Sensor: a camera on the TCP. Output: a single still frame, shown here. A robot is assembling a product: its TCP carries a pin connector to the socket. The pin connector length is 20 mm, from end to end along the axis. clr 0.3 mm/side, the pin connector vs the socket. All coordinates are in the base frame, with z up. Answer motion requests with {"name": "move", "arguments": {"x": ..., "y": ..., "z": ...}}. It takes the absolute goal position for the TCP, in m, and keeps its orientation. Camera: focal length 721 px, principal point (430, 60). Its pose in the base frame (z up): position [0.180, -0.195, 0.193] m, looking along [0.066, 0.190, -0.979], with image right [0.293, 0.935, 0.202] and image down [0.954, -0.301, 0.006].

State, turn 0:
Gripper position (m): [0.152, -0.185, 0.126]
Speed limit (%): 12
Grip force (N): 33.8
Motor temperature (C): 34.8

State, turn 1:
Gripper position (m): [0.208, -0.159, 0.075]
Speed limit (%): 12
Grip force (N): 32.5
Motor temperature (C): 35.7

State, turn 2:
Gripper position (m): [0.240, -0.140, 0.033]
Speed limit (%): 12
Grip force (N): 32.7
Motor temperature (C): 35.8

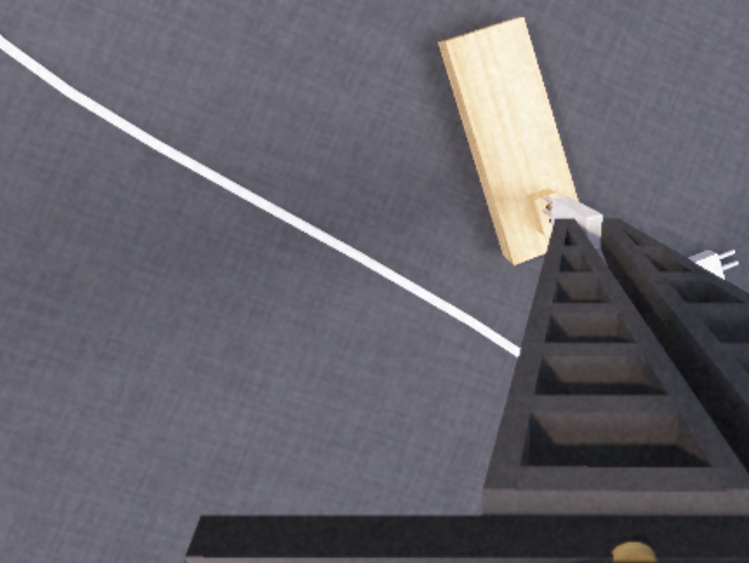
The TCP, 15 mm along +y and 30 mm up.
{"name": "move", "arguments": {"x": 0.240, "y": -0.125, "z": 0.063}}
